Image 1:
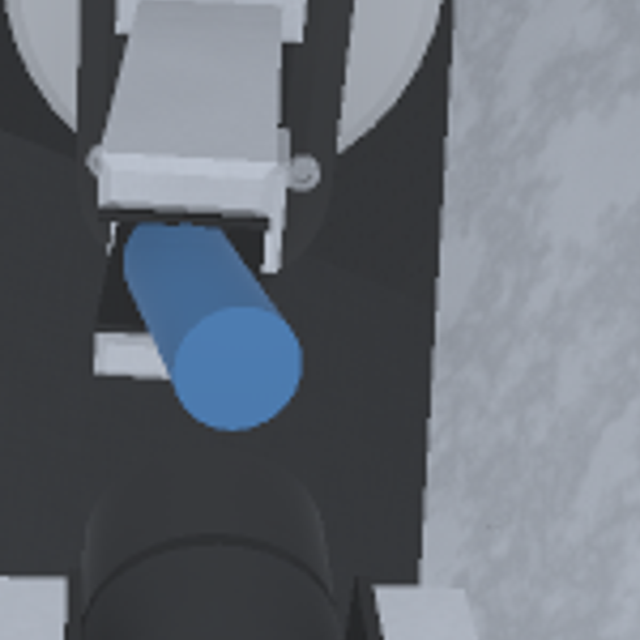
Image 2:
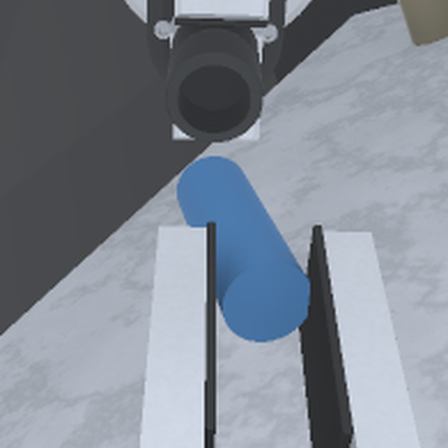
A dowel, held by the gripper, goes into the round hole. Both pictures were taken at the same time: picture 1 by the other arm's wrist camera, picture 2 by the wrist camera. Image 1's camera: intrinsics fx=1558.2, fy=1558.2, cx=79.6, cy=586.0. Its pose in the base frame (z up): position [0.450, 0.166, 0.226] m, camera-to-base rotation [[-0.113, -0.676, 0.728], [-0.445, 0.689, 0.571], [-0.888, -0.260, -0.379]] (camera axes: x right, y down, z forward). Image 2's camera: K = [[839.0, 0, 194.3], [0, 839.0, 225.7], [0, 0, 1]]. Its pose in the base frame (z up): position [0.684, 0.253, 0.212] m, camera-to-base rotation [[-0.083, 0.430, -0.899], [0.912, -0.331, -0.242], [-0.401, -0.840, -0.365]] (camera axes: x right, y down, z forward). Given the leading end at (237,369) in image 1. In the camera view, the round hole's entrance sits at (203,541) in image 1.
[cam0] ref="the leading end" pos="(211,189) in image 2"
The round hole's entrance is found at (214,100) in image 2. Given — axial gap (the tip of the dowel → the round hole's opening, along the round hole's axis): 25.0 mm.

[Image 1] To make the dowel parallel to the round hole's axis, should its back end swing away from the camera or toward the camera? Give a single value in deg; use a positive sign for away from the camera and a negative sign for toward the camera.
-10

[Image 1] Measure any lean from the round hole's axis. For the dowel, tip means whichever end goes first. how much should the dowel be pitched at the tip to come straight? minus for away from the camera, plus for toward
-10°

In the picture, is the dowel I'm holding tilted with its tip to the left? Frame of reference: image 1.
No

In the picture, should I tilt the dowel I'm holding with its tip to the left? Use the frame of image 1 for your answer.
Yes

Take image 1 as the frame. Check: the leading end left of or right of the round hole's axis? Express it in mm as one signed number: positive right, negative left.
4

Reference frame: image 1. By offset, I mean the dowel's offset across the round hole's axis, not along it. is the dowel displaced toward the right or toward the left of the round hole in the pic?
toward the right
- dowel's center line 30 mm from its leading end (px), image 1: (182,272)
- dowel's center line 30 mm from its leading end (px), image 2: (258,283)
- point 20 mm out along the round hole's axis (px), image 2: (213,152)
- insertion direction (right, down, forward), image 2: [0.02, -0.55, 0.83]
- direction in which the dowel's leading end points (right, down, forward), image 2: [-0.18, -0.44, 0.88]
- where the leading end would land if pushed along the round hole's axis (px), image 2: (212,120)
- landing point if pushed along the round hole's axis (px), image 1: (256,541)

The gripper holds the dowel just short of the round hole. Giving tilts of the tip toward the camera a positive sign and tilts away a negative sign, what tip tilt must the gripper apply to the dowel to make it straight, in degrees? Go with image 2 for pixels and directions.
+7°

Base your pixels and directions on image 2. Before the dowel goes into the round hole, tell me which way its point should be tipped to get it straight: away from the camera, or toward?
Toward
